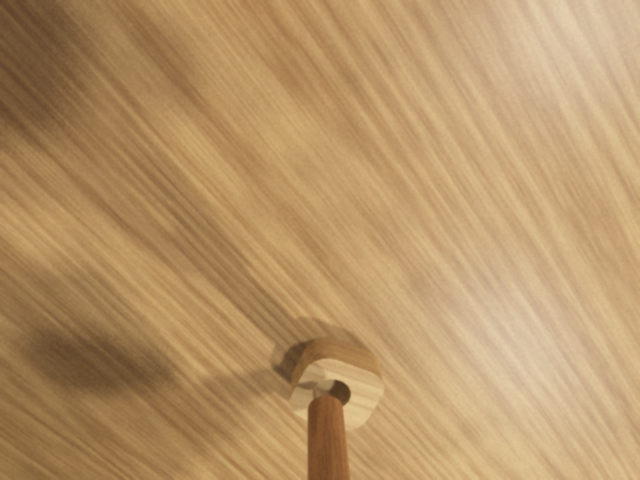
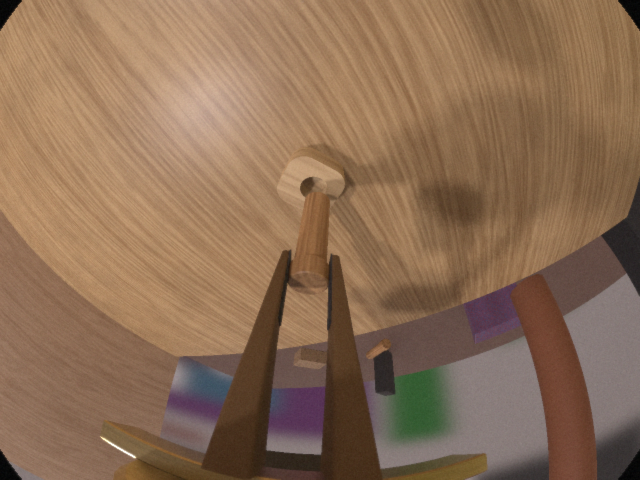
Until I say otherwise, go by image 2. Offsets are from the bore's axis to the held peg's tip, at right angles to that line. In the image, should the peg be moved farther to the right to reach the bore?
No
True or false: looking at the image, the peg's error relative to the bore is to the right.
True
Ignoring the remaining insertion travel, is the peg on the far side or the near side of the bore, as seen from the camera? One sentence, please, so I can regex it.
It is on the far side.
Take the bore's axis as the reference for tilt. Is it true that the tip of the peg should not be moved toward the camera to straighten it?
Yes
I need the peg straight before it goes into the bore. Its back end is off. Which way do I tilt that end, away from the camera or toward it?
Toward the camera.
